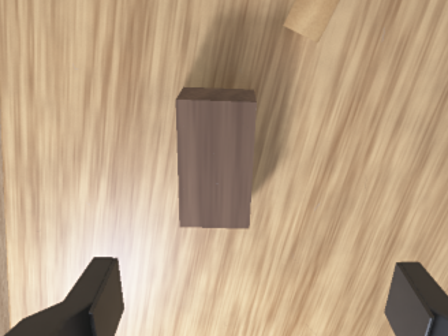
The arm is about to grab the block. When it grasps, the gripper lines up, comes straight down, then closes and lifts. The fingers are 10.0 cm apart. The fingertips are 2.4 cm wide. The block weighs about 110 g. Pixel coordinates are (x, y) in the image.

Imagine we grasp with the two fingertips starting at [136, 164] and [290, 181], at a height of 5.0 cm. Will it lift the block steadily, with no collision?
No.
